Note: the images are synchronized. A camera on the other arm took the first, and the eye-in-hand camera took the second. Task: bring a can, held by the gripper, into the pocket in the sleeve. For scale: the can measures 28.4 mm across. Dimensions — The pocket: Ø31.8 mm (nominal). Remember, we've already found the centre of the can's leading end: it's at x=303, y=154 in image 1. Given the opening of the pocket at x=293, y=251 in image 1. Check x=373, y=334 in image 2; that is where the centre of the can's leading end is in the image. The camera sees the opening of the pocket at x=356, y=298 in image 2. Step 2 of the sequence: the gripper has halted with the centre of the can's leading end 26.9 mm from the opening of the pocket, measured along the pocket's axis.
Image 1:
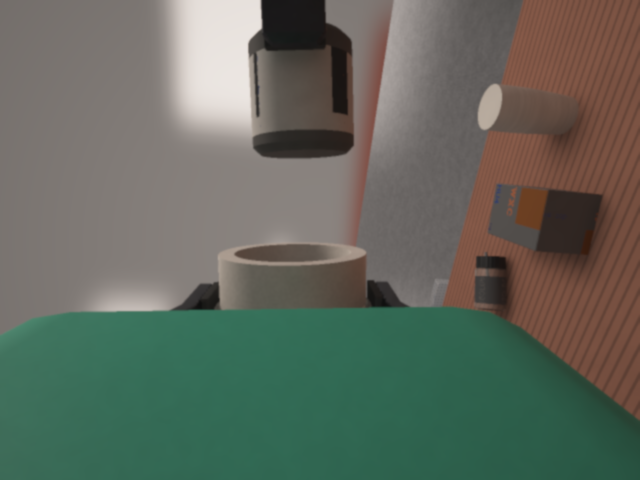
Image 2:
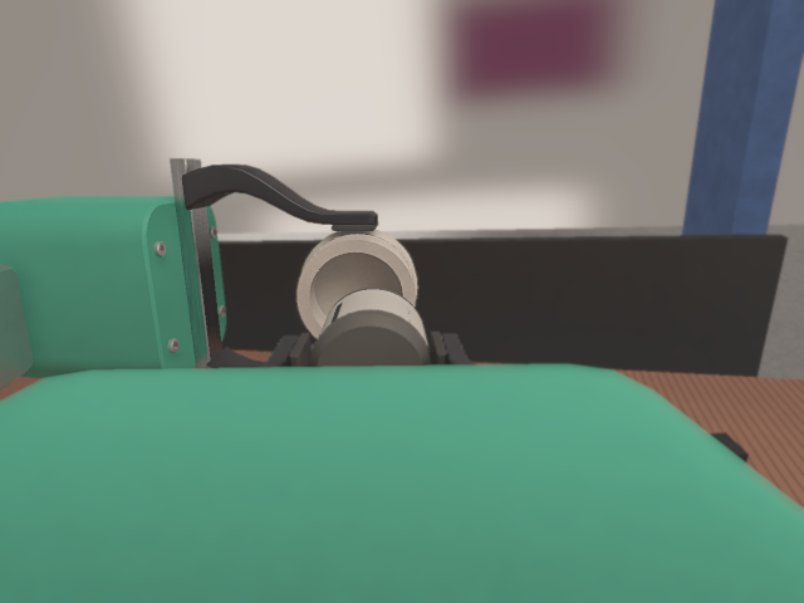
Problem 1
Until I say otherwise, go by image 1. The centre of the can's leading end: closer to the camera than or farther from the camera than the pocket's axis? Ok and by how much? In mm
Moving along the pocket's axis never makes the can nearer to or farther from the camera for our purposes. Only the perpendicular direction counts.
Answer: Farther, 6.5 mm
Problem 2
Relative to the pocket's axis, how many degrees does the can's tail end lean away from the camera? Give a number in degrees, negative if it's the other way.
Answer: 0
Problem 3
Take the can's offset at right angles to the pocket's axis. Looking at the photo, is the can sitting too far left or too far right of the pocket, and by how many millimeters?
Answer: Too far right, 3.4 mm
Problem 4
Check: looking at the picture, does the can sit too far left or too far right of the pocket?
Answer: Too far right
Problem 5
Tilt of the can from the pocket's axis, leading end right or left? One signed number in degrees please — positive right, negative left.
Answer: 1
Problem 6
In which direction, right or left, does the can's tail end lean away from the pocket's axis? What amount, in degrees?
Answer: Left, 1 degree
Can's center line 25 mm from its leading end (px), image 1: x=300, y=62
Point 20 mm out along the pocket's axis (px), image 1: x=292, y=178
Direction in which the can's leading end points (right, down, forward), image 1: [0.03, 0.99, 0.12]
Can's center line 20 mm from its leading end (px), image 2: x=371, y=359
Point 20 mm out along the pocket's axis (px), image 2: x=352, y=316
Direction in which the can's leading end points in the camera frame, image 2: [-0.03, -0.25, 0.97]
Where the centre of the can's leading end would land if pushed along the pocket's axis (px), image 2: x=376, y=307
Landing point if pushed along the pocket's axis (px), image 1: x=305, y=248
